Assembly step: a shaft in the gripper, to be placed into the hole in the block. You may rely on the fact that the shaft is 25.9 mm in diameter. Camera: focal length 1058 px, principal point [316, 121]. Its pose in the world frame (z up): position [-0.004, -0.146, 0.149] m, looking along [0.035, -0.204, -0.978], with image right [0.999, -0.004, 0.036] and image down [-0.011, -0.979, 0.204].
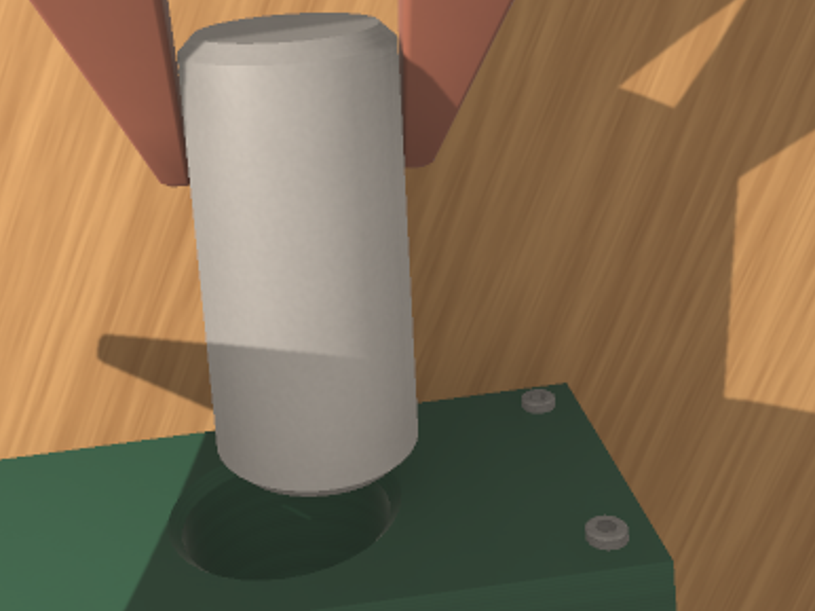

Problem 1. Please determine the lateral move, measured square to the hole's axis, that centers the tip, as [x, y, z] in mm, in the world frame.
[-5.1, -0.6, 4.4]
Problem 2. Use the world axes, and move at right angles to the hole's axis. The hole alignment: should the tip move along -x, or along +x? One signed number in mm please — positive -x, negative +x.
5.1
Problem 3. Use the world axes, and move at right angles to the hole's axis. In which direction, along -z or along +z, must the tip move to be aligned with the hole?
+z
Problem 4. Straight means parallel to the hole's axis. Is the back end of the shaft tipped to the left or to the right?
right
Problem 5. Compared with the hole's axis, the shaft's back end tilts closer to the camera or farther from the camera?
Closer
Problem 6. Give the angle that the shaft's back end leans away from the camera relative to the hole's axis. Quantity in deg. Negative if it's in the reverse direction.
-2
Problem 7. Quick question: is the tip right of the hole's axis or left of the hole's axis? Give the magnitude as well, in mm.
Right, 5.4 mm
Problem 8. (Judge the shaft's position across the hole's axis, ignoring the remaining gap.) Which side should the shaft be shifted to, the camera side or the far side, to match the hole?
The camera side, 4.1 mm.
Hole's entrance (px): [284, 505]
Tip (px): [318, 446]
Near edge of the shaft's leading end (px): [327, 495]
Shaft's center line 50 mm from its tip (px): [289, 67]
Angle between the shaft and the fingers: 21°
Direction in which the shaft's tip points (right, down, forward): [0.07, 0.97, 0.24]
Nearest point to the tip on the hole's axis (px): [279, 470]
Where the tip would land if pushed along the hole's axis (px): [323, 480]
